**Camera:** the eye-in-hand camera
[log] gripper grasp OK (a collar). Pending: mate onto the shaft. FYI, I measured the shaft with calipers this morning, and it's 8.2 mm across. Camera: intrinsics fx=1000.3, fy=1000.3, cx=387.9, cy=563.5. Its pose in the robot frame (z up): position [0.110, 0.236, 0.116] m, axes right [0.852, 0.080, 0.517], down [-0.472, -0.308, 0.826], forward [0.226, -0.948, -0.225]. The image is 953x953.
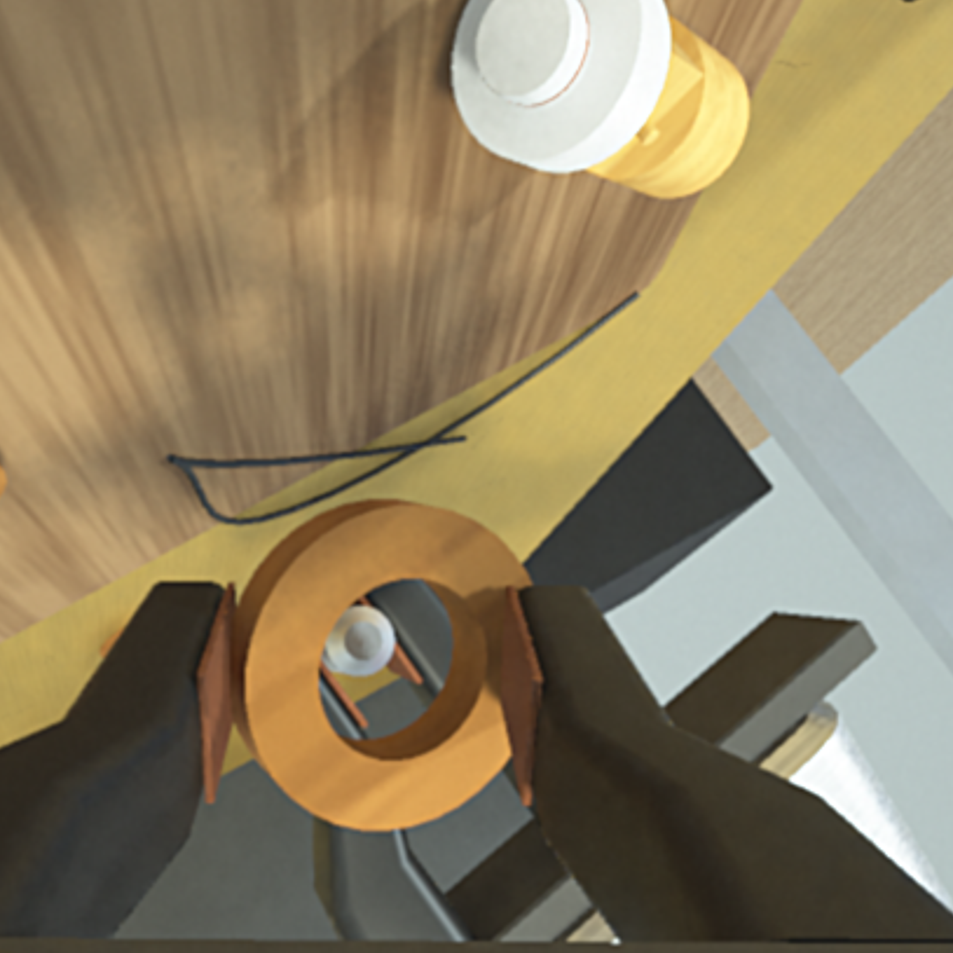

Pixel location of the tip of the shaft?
[363, 641]
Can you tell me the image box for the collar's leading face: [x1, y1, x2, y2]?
[223, 498, 507, 803]
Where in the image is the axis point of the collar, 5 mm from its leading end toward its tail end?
[396, 665]
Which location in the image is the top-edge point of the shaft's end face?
[363, 621]
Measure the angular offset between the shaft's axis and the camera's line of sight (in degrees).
11°
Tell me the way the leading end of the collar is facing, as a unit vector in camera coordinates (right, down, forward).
[-0.43, -0.15, 0.89]
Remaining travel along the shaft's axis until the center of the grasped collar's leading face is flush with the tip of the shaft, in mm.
Can't tell exactly when looking along the axis: about 7 to 20 mm. A look from the side would settle it.
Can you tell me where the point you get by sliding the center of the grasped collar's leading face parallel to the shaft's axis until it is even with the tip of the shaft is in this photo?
[352, 652]
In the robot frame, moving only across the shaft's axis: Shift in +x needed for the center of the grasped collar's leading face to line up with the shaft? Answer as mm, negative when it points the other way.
2
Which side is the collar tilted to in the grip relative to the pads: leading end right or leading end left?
Left
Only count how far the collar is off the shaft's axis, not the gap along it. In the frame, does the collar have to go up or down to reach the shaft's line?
It has to go up in the frame.
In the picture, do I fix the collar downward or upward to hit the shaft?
Fix it upward in the picture.
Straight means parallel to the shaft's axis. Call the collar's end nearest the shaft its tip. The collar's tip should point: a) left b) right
b
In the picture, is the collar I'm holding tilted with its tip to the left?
Yes
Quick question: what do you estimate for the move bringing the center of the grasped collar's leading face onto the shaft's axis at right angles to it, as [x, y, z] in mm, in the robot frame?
[1.7, 0.1, -0.5]
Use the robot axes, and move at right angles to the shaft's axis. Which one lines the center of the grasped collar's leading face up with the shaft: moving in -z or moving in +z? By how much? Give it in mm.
-z, 1 mm
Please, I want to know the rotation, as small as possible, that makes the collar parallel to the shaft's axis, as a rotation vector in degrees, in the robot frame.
[-17, -1, 5]
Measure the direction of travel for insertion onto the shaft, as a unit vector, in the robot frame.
[0.00, -0.96, -0.27]
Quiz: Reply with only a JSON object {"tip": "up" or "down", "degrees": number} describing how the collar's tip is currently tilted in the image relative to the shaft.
{"tip": "up", "degrees": 12}
